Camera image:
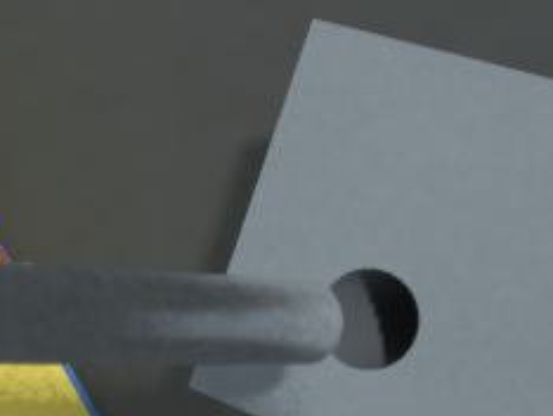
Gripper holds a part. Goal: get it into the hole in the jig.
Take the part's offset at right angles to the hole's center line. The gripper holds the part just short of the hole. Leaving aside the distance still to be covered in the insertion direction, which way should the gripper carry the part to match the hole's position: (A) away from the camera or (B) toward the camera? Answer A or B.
A
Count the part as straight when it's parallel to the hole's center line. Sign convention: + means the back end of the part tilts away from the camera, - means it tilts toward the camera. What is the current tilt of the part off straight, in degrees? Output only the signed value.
+12
